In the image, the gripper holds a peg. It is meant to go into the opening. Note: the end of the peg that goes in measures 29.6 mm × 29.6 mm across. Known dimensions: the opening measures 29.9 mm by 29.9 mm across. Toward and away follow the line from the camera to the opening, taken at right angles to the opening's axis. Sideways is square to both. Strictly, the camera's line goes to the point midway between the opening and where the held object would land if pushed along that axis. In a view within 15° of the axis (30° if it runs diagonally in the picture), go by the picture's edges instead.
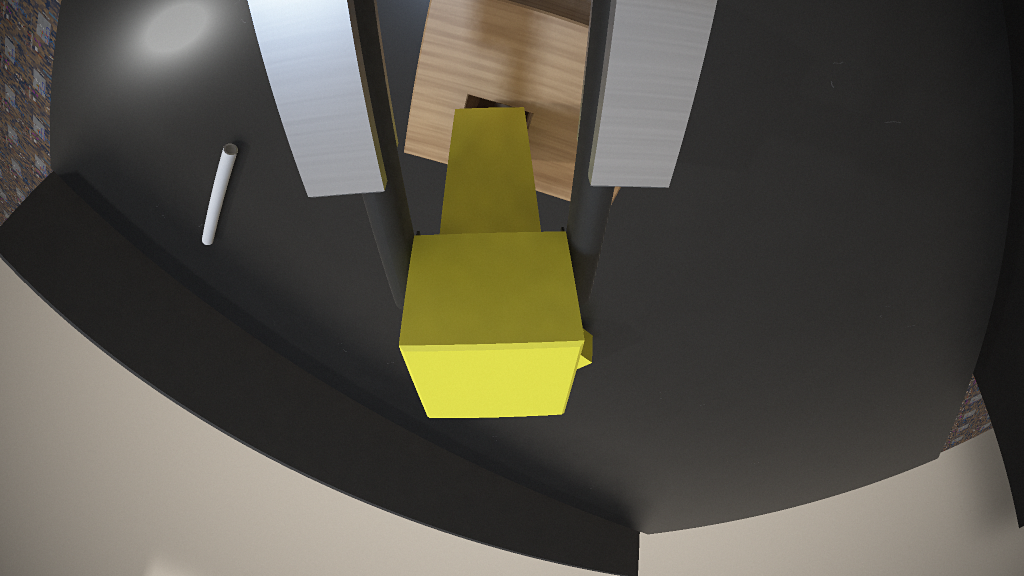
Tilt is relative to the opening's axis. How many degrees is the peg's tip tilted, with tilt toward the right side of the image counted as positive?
-11°
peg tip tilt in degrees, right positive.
-11
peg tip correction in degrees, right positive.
11
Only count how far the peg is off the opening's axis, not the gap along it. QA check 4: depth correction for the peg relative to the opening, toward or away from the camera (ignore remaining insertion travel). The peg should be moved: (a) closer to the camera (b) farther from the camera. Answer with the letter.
b
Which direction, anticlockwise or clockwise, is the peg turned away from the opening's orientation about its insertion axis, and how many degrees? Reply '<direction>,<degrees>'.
anticlockwise,15
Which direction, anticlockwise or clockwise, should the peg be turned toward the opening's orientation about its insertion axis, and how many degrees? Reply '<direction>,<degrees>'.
clockwise,15
